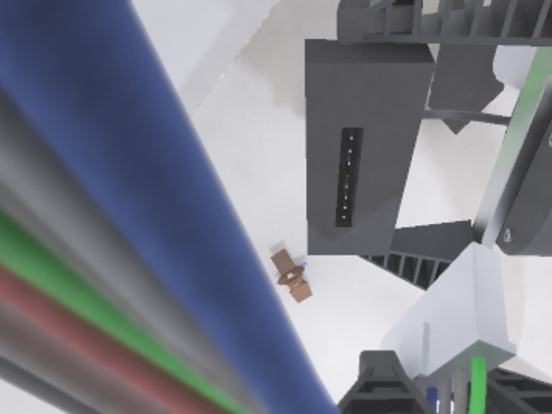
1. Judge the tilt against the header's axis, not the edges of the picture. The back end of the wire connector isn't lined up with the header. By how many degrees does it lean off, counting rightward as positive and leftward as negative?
-11.4°
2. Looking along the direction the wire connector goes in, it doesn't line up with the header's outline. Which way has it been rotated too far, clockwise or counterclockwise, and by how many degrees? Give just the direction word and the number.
clockwise 18.0
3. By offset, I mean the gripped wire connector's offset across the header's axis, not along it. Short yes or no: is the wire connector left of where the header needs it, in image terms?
No
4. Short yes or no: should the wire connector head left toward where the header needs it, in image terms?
Yes
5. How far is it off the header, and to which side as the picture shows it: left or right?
17.5 mm to the right
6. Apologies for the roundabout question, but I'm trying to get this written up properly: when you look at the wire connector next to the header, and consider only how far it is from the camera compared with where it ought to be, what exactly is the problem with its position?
It's too close to the camera
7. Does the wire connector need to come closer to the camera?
No.
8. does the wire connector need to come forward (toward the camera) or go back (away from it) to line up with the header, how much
back, 9.9 mm
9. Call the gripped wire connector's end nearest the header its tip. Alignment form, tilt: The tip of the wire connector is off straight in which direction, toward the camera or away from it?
The tip is off straight by 4.3° away from the camera.
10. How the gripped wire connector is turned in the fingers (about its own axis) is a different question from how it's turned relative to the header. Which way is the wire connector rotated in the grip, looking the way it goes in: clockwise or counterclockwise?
clockwise
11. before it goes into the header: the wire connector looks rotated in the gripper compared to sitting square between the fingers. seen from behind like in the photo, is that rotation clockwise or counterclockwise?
clockwise
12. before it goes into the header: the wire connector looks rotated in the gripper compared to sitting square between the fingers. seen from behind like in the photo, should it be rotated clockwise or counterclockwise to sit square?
counterclockwise
